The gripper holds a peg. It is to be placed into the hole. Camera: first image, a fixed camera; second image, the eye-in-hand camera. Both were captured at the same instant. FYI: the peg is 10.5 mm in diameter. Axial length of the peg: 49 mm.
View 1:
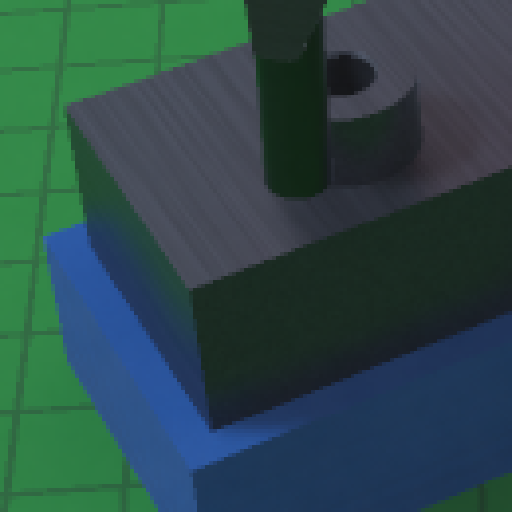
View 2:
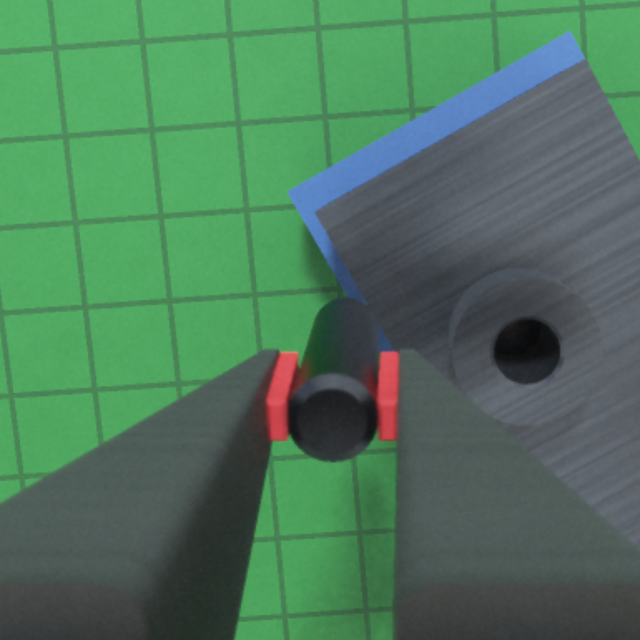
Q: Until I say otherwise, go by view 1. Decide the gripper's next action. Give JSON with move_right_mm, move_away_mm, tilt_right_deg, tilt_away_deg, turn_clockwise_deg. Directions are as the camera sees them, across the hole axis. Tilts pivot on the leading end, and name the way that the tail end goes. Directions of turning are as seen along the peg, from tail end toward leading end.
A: {"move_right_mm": 8.5, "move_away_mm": 28.7, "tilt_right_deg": -2, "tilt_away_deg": -1, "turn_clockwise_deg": 0}
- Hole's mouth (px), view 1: (341, 73)
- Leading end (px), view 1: (298, 184)
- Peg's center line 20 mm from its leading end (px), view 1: (291, 78)
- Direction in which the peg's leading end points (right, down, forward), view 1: [0.00, 0.82, 0.58]
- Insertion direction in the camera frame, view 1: [0.04, 0.80, 0.60]
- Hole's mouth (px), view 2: (527, 352)
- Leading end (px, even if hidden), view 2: (345, 327)
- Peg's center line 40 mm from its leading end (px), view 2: (335, 399)
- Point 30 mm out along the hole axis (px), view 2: (556, 398)
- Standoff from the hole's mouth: 1.4 mm
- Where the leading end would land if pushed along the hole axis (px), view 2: (346, 326)
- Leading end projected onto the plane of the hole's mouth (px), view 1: (299, 191)
